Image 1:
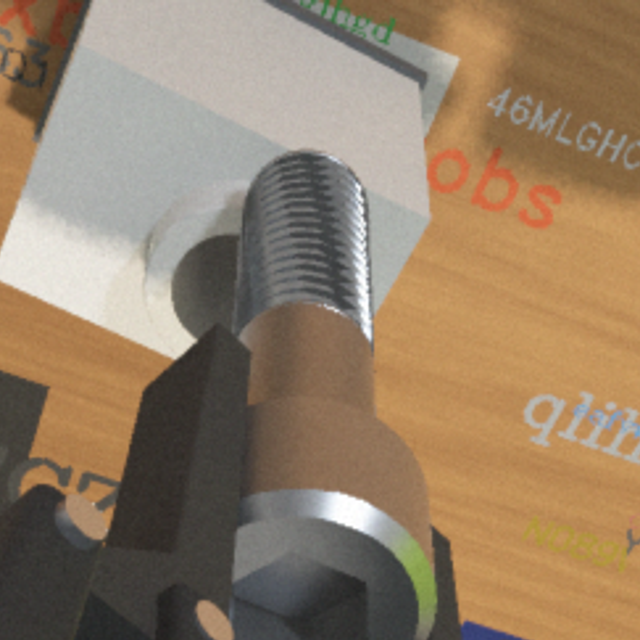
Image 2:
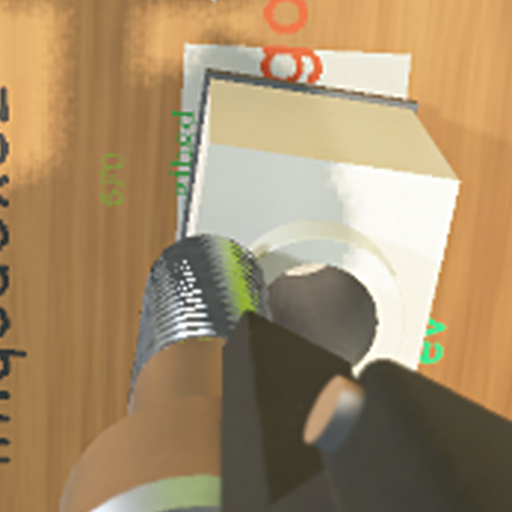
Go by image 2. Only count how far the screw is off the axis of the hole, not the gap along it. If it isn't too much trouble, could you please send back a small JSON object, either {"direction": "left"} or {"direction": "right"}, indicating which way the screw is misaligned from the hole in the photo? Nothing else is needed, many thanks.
{"direction": "left"}

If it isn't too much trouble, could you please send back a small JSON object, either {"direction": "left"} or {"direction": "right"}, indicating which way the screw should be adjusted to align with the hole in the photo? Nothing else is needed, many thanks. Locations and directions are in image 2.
{"direction": "right"}

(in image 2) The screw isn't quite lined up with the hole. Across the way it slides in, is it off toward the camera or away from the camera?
toward

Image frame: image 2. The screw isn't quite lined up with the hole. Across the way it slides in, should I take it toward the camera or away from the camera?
away

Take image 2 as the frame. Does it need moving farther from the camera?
Yes.
